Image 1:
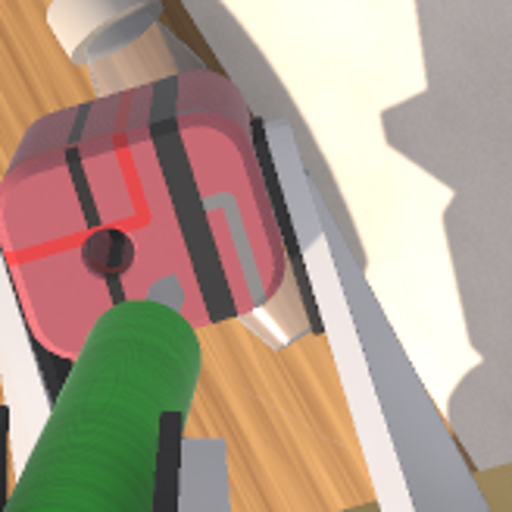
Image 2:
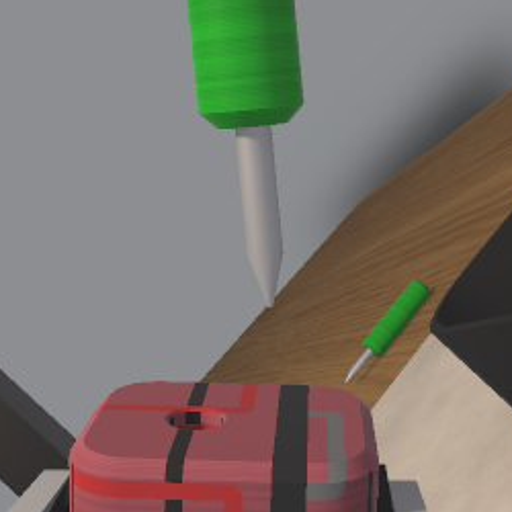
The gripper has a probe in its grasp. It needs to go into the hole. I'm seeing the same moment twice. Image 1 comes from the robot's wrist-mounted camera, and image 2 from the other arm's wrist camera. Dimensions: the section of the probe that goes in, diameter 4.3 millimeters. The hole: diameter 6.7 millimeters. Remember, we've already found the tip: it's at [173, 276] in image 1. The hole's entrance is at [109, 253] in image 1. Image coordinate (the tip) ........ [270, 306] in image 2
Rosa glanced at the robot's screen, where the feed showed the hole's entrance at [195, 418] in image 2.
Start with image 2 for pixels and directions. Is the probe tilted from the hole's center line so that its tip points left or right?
right
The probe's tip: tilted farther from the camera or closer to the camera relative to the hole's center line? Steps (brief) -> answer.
If it were straight, the probe would be seen about 75° from end-on
It's seen about 77° from end-on
Its rear end leans 77 - 75 = 2° farther from the camera, so its tip points closer to the camera
Answer: closer
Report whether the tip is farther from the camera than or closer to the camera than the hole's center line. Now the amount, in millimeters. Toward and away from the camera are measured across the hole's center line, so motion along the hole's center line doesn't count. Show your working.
Image 2: tip at [270, 306], hole at [195, 418]
Image 1: tip at [173, 276], hole at [109, 253]
Let g be the gap along the axis, d the offset away from image 2's camera, and s the offset to the right in image 2
s ≈ 8.8 mm
In image 2 it looks 12.8 mm out along the axis: 0.93 g + 0.36 d - 0.01 s = 12.8
In image 1 it looks 1.3 mm out along the axis: 0.33 g - 0.8 d - 0.51 s = 1.3
Solving: g = 14.4 mm, d = -1.3 mm
Answer: closer, 1.3 mm
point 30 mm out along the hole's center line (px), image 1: [93, 342]
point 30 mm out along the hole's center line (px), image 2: [198, 174]
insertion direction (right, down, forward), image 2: [-0.02, 0.99, 0.13]
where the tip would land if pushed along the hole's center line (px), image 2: [268, 422]
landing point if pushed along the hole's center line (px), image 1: [175, 238]
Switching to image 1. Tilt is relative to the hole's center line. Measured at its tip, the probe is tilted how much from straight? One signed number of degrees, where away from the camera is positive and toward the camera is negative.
-2°
